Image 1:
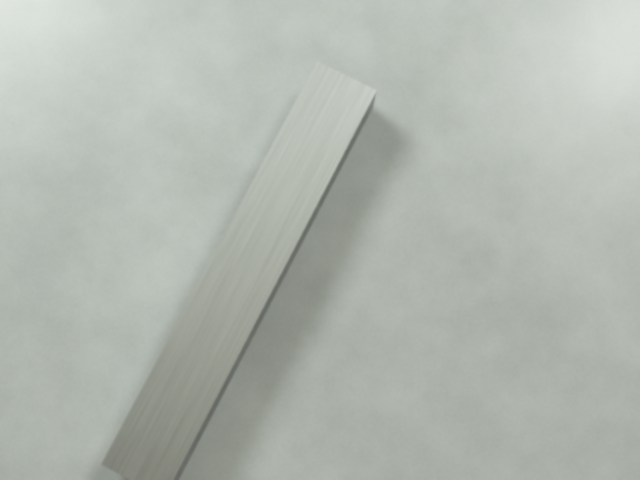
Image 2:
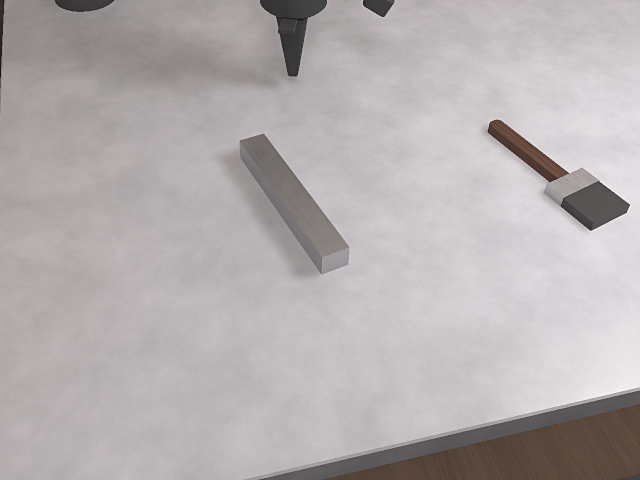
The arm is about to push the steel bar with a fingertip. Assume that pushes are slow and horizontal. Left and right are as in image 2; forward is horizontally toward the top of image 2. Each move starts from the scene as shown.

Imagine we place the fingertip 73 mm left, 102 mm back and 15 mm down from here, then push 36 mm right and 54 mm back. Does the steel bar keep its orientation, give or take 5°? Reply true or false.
true

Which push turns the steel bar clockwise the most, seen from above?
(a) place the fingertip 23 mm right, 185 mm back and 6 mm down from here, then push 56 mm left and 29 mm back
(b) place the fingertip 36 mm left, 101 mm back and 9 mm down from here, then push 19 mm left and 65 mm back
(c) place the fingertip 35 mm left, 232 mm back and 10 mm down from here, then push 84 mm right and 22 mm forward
(c)

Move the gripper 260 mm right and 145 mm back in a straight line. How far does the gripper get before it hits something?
All the way

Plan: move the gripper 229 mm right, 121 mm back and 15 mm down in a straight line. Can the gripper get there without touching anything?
Yes
